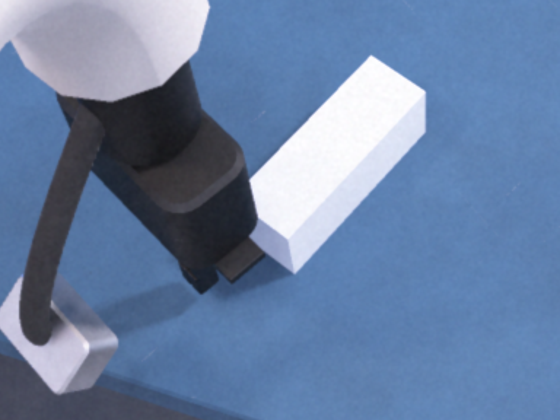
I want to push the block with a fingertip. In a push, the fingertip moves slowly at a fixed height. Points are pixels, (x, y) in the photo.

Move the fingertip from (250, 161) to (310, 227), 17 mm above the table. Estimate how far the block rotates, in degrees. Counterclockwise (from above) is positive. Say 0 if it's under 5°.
33
